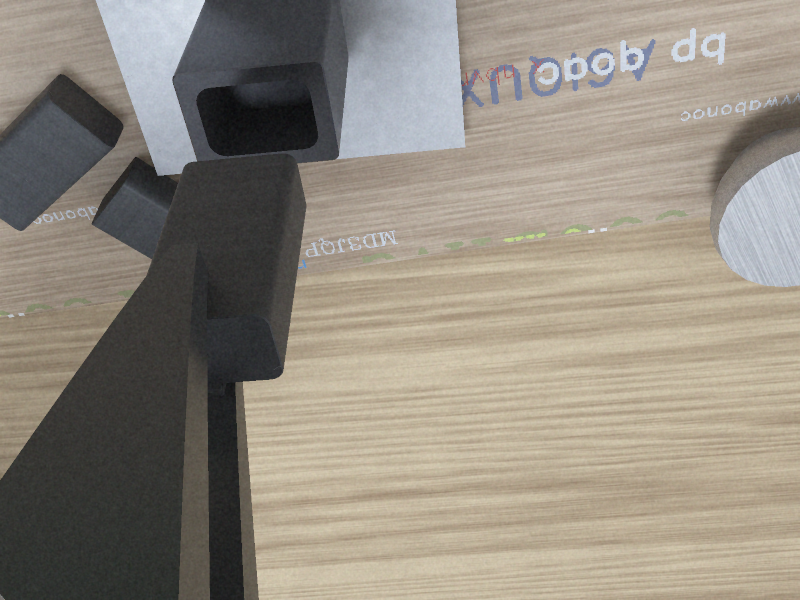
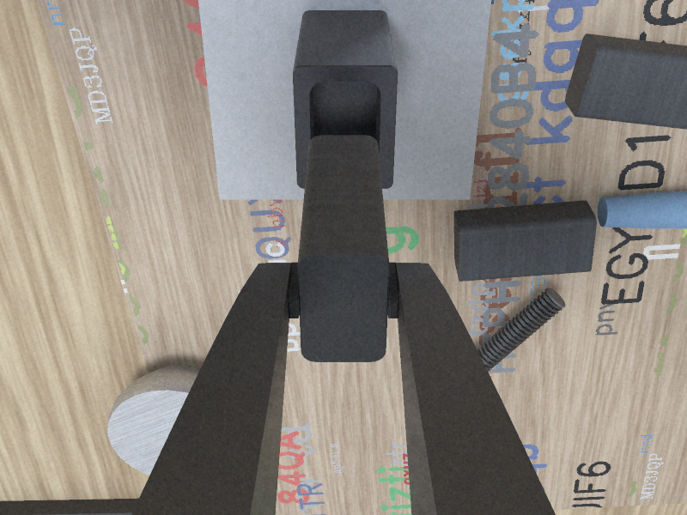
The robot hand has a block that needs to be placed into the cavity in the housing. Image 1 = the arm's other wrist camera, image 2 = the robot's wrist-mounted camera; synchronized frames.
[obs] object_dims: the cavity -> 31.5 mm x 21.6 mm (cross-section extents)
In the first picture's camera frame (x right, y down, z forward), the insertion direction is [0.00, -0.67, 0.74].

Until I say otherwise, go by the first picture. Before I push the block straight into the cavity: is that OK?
Yes. It's lined up and straight, so guide it straight in.
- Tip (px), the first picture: (245, 188)
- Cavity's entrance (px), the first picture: (258, 119)
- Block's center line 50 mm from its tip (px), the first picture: (212, 327)
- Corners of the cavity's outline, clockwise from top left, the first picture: (192, 89), (307, 78), (321, 147), (212, 157)
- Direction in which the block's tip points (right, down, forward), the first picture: [0.00, -0.67, 0.75]
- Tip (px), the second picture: (343, 182)
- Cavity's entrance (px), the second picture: (345, 130)
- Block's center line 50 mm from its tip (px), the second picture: (343, 290)
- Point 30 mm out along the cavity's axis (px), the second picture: (345, 174)
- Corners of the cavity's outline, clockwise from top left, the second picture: (308, 81), (381, 81), (378, 176), (311, 176)
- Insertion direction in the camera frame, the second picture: [0.00, -0.55, 0.83]
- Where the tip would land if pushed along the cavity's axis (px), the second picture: (343, 133)
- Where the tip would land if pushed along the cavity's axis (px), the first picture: (261, 120)
